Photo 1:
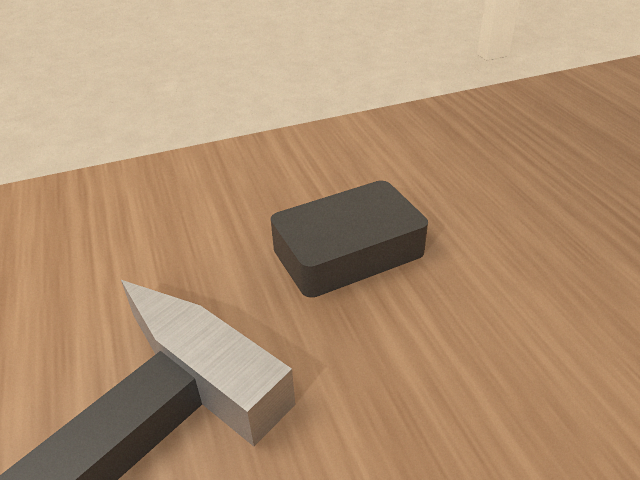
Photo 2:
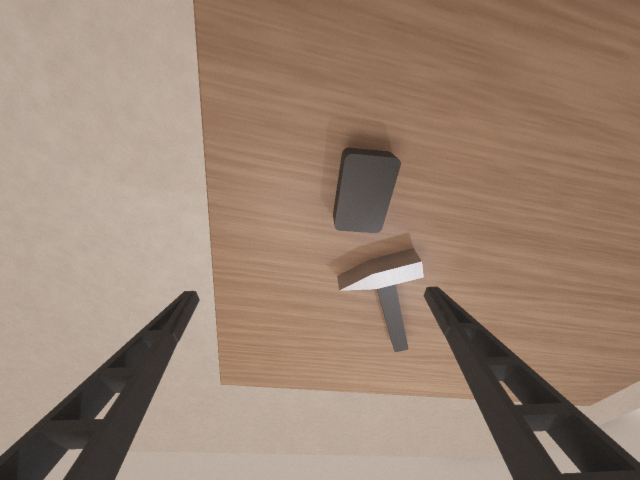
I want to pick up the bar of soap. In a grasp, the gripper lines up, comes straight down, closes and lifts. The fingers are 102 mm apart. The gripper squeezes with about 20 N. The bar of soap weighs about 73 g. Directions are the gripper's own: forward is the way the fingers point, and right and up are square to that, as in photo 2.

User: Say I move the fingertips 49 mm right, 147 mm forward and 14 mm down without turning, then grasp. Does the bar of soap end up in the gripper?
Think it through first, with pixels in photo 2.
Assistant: Open fingertips: (310, 192) and (410, 191)
Their height above the table: 9 mm
Way in: clear.
The fingers overlap it by 14 mm from their tips.
Width at the pads: 50 mm
Once gripped, the pads press on it about 5° from head-on.
Weight: about 73 g
Center of mass: (363, 192), 0 mm horizontally from the middle of where it's gripped
The pads can hold that.
Answer: Yes.

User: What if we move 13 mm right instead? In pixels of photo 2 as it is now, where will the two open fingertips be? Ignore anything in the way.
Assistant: (227, 295) and (451, 291)

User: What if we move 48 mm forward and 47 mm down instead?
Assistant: (242, 290) and (382, 287)

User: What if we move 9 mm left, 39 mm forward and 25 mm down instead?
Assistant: (219, 276) and (376, 273)

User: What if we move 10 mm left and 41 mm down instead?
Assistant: (201, 347) and (388, 342)

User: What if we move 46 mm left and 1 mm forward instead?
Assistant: (92, 295) and (323, 291)

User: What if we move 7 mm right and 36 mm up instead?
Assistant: (190, 224) and (470, 221)

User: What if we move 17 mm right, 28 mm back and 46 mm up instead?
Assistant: (171, 249) and (584, 244)

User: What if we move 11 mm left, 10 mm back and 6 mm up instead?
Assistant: (155, 305) and (412, 300)
